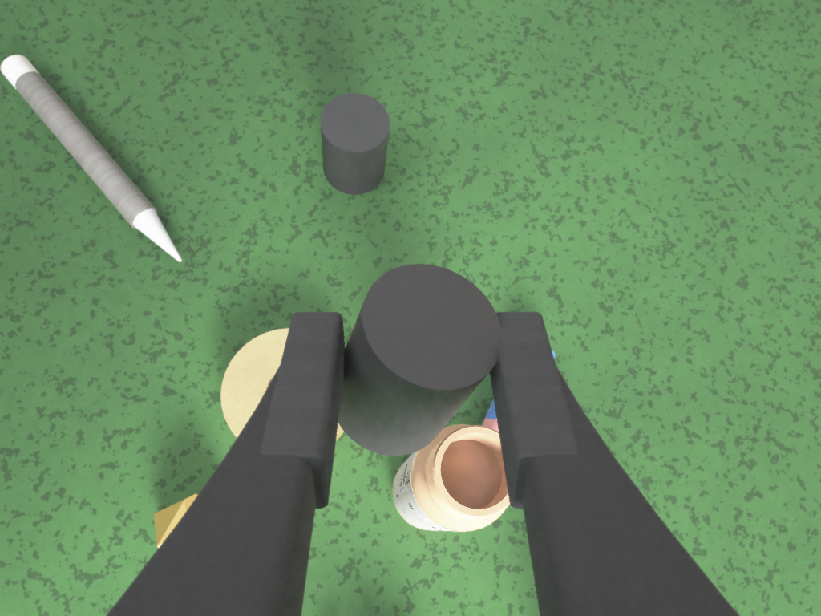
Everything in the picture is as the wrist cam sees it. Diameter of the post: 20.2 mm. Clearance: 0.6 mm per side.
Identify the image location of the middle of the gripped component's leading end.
(389, 398)
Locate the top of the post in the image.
(477, 470)
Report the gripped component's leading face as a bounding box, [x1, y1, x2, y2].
[330, 346, 445, 456]
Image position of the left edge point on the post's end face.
(434, 469)
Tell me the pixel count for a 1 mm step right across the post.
4.4
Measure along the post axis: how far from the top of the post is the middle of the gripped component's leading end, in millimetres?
Can't tell exactly from nearly end-on: probably 0 to 12 mm. A look from the side would settle it.
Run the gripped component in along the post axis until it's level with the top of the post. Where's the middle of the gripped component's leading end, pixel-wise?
(386, 407)
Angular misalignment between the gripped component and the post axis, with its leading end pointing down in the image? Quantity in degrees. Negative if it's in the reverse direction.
14
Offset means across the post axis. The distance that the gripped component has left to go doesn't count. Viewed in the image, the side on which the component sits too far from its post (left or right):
Left
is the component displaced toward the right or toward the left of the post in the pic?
toward the left
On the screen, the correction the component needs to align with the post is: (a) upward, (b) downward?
(b) downward
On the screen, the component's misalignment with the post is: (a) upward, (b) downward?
(a) upward
